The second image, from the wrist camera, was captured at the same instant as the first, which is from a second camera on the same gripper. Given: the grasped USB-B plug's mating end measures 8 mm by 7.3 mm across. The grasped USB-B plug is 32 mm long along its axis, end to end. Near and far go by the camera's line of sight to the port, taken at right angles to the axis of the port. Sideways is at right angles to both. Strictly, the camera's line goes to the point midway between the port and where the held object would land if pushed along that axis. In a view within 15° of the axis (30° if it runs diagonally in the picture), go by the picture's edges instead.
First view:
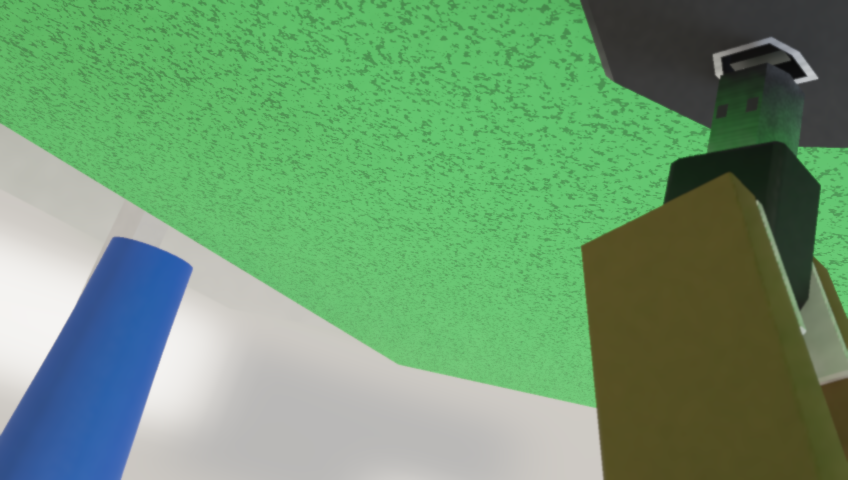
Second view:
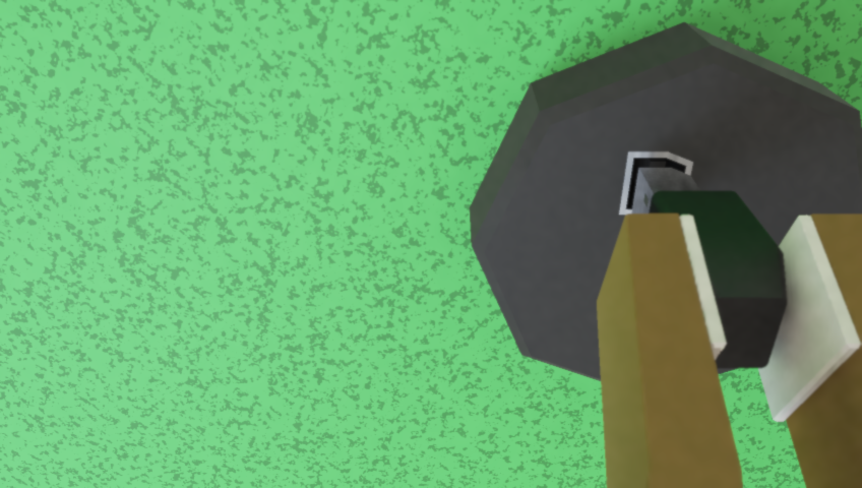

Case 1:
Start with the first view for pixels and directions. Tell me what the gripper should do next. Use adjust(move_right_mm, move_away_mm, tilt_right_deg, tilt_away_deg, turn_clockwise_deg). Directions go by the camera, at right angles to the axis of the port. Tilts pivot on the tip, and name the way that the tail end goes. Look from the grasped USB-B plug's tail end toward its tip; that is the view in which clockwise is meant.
adjust(-0.1, 0.1, 0, 0, 0)
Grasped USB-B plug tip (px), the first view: [757, 84]
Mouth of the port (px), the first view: [758, 67]
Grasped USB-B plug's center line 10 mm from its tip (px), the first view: [746, 155]
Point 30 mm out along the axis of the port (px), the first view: [724, 296]
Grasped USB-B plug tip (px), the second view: [660, 192]
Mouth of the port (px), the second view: [656, 184]
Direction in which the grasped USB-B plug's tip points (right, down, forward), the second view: [0.02, -0.52, 0.86]
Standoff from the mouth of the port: 2 mm
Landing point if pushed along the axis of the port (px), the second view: [656, 184]
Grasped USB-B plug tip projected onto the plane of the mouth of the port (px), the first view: [760, 67]
